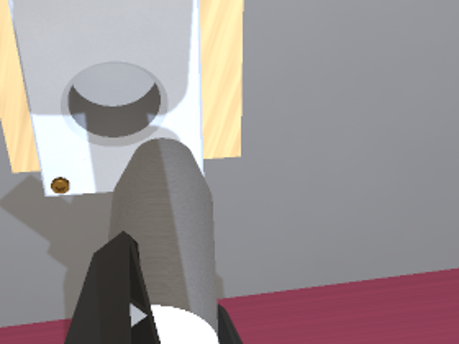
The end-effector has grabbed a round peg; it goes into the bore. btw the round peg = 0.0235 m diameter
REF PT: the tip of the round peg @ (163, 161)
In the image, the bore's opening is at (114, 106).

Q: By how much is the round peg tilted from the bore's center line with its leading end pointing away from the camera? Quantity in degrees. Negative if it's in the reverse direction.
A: 0
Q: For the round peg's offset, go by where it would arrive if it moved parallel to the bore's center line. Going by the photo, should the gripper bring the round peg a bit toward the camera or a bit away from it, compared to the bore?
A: A bit away from the camera, 5 mm.
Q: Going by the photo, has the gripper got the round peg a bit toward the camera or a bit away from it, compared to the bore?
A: A bit toward the camera, 5 mm.
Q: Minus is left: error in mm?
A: 12 mm
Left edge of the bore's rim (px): (67, 108)
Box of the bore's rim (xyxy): [67, 67, 160, 141]
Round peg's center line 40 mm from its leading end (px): (159, 287)
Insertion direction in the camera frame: [0.03, -0.62, 0.78]
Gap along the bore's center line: 3.0 cm
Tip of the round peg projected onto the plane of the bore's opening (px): (156, 89)
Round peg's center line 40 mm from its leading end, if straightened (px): (175, 287)
